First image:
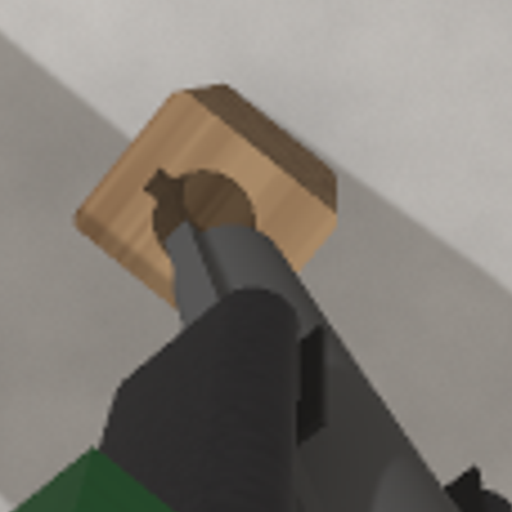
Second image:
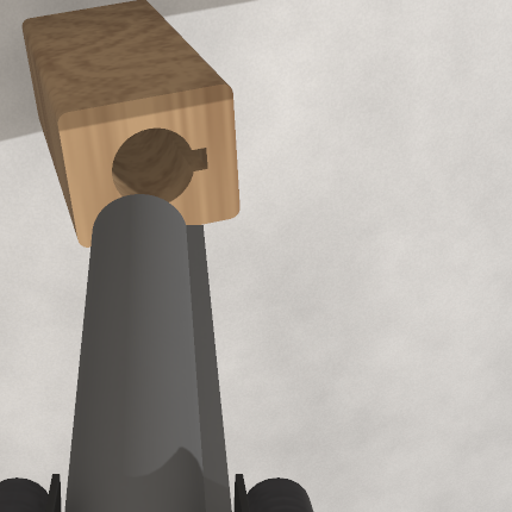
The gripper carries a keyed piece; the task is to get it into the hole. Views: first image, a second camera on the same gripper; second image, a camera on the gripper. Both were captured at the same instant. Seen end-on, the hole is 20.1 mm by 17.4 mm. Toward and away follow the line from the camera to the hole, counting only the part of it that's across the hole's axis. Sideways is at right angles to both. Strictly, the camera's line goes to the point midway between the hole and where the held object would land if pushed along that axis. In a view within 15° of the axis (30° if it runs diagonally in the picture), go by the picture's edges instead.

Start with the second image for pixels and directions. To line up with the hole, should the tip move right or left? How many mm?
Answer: Right, 8 mm
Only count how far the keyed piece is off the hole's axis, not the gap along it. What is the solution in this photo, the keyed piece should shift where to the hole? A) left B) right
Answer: B
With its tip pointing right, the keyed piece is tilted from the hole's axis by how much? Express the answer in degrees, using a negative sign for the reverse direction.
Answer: 13
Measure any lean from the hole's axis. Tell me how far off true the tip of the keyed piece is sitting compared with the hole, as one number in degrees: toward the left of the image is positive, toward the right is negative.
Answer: -13°
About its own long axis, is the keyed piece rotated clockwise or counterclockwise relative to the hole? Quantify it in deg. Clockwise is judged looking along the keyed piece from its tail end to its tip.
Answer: Clockwise, 6 degrees
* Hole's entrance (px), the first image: [203, 221]
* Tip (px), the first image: [230, 281]
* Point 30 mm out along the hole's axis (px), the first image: [180, 249]
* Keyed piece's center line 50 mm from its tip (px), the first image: [291, 410]
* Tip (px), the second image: [139, 235]
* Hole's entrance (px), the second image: [153, 168]
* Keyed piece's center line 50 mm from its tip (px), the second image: [137, 437]
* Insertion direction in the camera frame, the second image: [-0.21, -0.50, 0.84]
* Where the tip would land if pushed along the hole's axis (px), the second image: [113, 177]
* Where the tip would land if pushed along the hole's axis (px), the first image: [244, 251]
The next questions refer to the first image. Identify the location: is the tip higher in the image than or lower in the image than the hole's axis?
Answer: Lower
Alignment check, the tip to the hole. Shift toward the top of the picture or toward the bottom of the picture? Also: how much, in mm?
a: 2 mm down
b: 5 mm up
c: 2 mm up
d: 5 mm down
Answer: b
